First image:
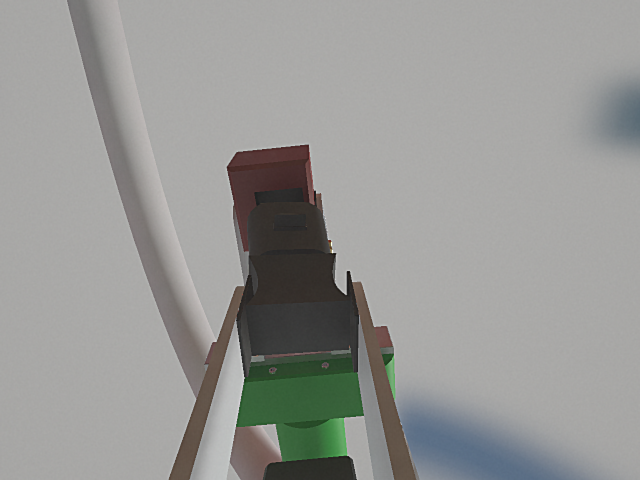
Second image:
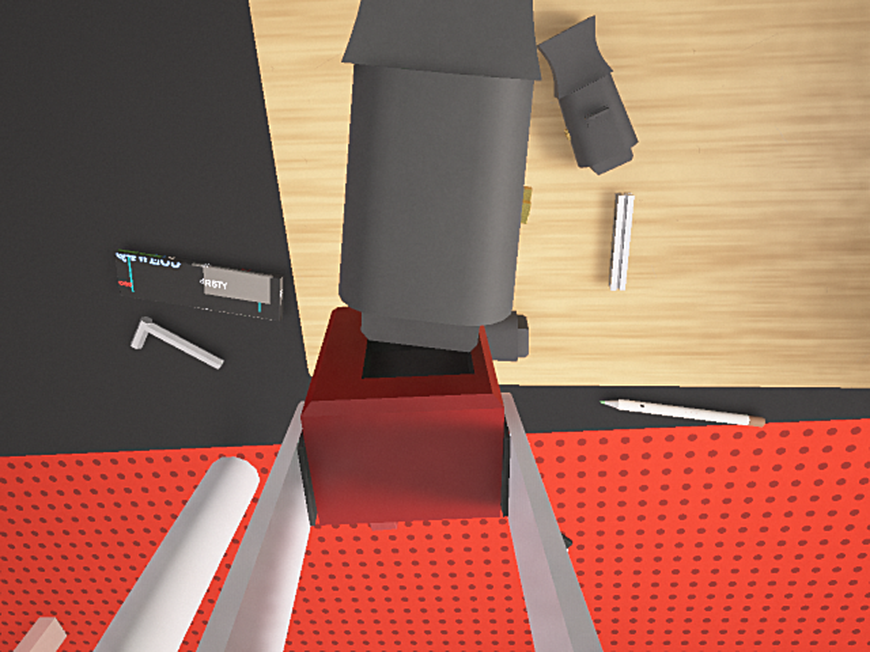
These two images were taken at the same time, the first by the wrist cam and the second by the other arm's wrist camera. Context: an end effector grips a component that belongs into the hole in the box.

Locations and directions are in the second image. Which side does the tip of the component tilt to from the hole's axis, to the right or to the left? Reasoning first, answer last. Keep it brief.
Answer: Tip at [424, 322]
50 mm back along its center line: [443, 87]
If it were straight, that would be at [415, 86]
The difference has a component of 28.6 px to the right
At about 5.35 px/mm, that's 28.6 / 5.35 = 5.3 mm
Its tail end leans asin(5.3 / 50) = 6° that way, so its tip points to the left
Answer: left
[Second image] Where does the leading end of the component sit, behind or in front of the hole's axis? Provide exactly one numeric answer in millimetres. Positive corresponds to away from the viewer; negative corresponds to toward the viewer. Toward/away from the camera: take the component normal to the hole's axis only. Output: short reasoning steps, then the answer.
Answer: The second image: tip at [424, 322], hole at [417, 347]
The first image: tip at [284, 222], hole at [281, 212]
Let g be the gap along the axis, d the offset away from the second image's camera, and s the offset to the right in the second image
s ≈ 1.9 mm
In the second image it looks 5.7 mm out along the axis: 0.86 g + 0.51 d = 5.7
In the first image it looks 5.2 mm out along the axis: 0.39 g - 0.89 d - 0.26 s = 5.2
Solving: g = 8.3 mm, d = -2.8 mm
Answer: -2.8
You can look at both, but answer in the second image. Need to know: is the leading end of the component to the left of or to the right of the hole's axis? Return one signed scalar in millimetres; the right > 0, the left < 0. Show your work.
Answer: Tip at [424, 322], hole at [417, 347]
Gap along the axis ≈ 8.2 mm
Pushed straight in, it lands at [425, 353]
Its miss has a component of 7.8 px to the right
Scale that way ≈ 4.16 px/mm
Offset = 7.8 / 4.16 = 1.9 mm
Answer: +1.9
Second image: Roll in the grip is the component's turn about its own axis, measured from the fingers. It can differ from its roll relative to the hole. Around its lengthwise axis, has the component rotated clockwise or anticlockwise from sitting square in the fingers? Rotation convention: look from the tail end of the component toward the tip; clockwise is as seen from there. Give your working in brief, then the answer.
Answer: Across its tip, its midline runs from [378, 317] to [471, 328]
Square in the fingers, that would run from [378, 318] to [471, 326]
So it's rolled about 4° clockwise
Answer: clockwise
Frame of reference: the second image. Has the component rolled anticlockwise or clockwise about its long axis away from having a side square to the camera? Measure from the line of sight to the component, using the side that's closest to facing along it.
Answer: clockwise
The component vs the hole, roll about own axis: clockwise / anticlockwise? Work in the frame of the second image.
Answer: clockwise
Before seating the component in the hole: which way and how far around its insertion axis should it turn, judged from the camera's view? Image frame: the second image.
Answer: counterclockwise 8°
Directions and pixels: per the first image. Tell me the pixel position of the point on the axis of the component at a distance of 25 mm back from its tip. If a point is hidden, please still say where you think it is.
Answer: [288, 244]
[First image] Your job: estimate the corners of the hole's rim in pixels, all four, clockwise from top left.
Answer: [254, 192], [302, 187], [307, 231], [261, 235]
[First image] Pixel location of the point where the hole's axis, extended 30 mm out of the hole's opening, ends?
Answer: [277, 236]
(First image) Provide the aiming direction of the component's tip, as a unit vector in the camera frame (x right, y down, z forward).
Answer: [-0.13, -0.43, 0.89]
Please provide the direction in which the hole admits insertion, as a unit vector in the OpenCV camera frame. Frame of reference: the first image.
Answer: [-0.02, -0.44, 0.90]
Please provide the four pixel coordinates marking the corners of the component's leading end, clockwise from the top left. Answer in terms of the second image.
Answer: [386, 297], [472, 307], [469, 352], [368, 340]
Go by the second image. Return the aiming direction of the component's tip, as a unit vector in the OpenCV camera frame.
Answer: [-0.08, 0.88, 0.47]
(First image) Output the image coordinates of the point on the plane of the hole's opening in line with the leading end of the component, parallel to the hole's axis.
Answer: [285, 216]
